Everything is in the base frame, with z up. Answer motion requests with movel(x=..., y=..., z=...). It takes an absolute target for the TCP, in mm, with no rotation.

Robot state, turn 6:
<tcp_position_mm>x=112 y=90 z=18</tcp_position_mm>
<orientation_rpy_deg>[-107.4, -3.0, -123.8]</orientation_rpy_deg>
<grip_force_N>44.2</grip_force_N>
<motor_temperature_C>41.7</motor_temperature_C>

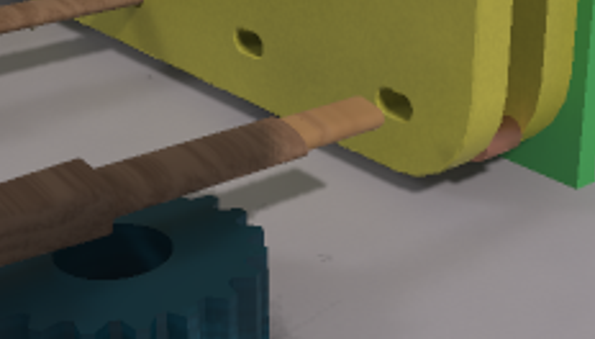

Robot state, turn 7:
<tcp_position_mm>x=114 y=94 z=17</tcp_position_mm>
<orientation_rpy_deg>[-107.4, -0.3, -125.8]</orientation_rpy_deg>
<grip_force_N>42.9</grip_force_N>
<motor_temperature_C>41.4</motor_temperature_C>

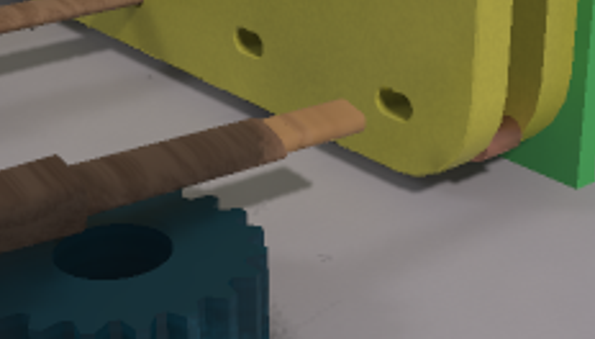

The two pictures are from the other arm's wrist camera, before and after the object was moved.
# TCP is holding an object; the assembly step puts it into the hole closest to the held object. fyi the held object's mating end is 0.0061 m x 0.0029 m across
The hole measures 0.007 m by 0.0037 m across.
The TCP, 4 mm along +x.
movel(x=118, y=94, z=17)
